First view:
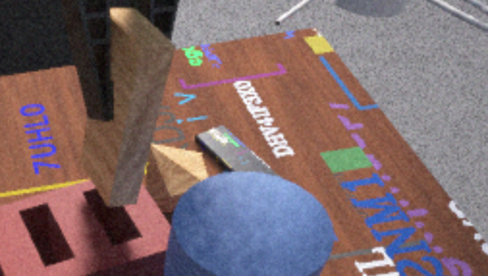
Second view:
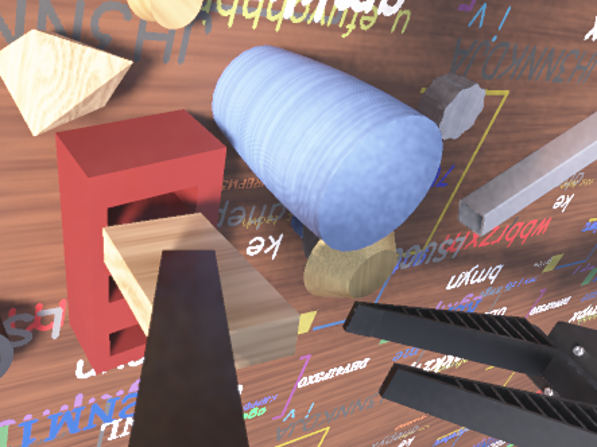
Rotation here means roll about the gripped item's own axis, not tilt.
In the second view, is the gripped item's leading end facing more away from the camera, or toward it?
away
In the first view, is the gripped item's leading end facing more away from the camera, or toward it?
away
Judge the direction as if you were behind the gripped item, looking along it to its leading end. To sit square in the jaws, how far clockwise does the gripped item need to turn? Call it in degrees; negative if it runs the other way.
-3
